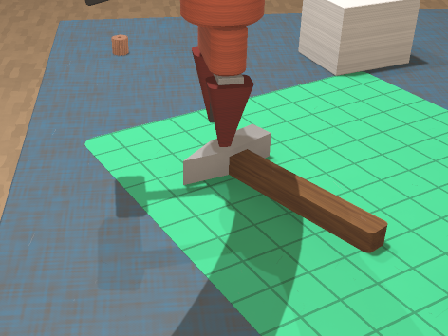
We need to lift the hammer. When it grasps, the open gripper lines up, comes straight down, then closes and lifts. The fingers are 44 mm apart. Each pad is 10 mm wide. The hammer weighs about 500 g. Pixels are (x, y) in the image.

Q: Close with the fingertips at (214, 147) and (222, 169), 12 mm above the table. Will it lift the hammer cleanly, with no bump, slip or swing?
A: Yes.
